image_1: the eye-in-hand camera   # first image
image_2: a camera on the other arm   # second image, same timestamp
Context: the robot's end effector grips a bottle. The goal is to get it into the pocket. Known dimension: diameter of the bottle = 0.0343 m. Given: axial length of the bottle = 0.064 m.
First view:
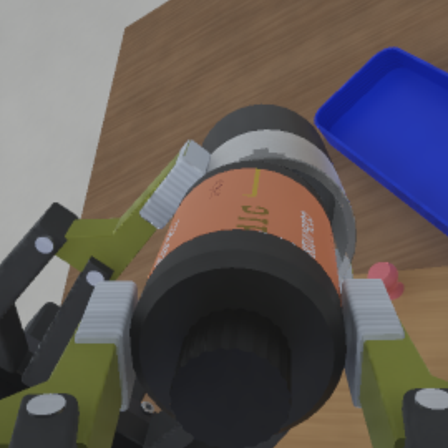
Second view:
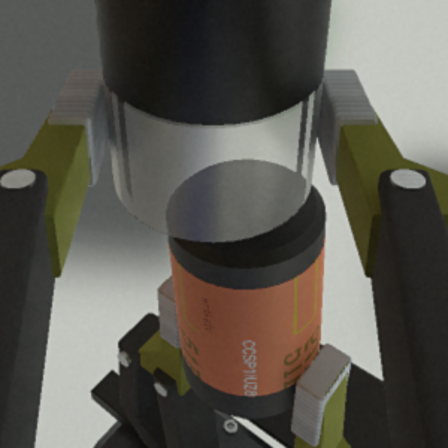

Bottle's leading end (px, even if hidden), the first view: (252, 235)
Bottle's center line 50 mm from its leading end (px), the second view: (250, 354)
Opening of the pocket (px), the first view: (271, 241)
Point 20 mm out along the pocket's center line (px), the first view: (275, 276)
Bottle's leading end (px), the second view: (245, 202)
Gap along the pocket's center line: 10 mm
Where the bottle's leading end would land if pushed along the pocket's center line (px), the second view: (246, 166)
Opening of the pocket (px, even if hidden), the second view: (213, 170)
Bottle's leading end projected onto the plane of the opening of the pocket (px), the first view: (251, 220)
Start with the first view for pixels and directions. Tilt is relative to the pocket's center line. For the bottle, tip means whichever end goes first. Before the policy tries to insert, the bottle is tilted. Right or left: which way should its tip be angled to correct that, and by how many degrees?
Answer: Left, 4.0 degrees
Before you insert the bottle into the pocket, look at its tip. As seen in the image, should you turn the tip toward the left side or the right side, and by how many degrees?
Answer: The left side, 4.0 degrees
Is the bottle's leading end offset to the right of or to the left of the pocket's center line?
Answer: Left
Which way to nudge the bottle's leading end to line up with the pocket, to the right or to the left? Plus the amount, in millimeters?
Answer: Right, 4 mm
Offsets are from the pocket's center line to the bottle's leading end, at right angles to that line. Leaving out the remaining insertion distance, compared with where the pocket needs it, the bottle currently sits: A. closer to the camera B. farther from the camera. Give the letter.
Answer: A
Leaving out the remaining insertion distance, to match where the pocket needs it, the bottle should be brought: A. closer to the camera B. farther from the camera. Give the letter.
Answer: B
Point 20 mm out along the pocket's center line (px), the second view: (213, 240)
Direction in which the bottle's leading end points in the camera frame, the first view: [0.05, -0.46, 0.89]
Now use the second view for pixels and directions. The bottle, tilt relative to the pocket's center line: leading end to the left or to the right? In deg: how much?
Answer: Left, 3.1°
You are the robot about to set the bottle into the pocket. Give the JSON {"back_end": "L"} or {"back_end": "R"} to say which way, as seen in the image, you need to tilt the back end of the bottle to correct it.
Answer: {"back_end": "L"}
